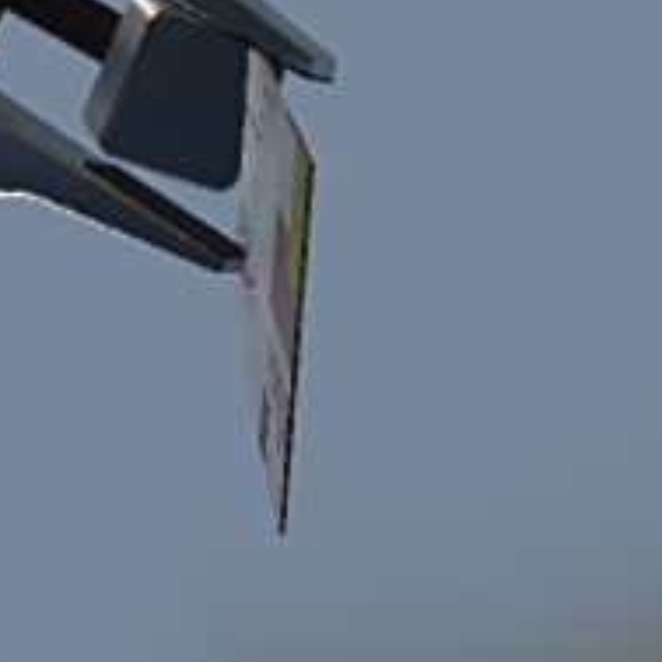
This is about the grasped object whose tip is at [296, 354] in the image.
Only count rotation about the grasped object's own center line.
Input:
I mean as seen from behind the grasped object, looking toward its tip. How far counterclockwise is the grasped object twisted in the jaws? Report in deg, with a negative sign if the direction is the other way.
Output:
-19

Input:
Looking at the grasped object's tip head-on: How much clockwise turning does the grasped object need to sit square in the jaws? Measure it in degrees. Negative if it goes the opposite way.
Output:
19

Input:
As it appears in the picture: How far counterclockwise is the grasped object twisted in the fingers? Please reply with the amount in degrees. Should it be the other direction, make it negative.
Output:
19
